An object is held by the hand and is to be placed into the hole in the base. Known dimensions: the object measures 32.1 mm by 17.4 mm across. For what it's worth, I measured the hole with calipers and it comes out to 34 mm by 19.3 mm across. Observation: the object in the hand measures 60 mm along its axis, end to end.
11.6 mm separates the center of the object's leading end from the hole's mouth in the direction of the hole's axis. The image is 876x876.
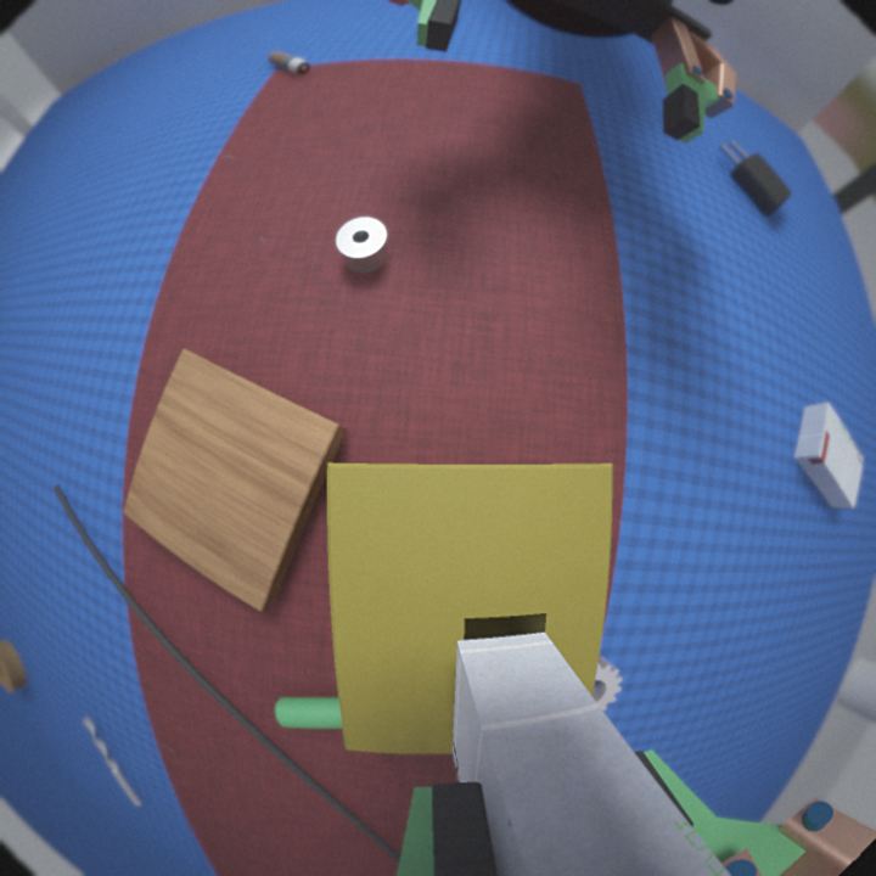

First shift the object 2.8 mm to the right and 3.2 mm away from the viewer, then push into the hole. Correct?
No. Swing the object's tail end 7° toward the viewer, pivoting on its tip. Then make that move, and slide it straight in.

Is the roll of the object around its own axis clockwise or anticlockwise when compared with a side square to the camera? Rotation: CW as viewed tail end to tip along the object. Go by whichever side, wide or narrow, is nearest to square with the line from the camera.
Clockwise

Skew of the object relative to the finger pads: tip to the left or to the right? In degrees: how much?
4° left

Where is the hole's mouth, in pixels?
[502, 677]

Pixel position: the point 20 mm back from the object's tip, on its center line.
[521, 765]

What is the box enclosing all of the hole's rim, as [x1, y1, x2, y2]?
[460, 612, 546, 731]

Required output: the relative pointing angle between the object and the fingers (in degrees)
4

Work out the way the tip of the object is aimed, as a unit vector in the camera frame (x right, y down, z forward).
[-0.09, -0.02, 1.00]

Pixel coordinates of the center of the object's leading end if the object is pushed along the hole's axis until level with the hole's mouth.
[487, 671]

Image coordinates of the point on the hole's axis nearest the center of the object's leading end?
[512, 703]

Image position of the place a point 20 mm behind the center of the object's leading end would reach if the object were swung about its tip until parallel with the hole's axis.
[515, 759]

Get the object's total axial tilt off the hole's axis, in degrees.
7

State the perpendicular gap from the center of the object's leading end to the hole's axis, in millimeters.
4.3
